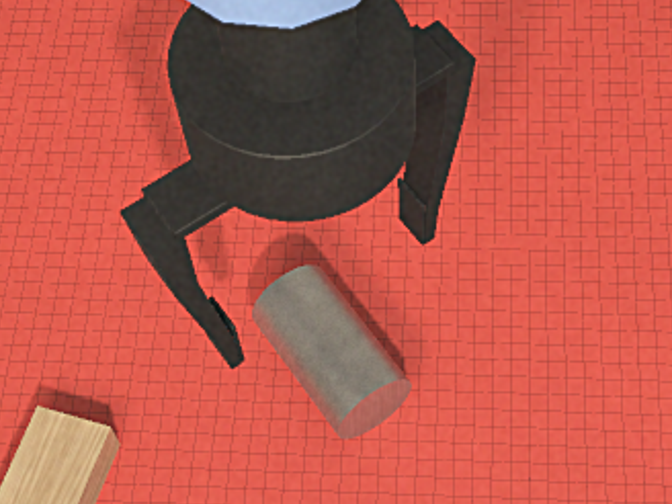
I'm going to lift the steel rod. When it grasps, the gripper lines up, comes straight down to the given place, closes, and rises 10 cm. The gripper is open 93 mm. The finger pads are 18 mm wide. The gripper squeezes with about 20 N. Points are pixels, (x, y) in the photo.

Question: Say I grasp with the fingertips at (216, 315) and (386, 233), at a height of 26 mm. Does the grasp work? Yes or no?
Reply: No
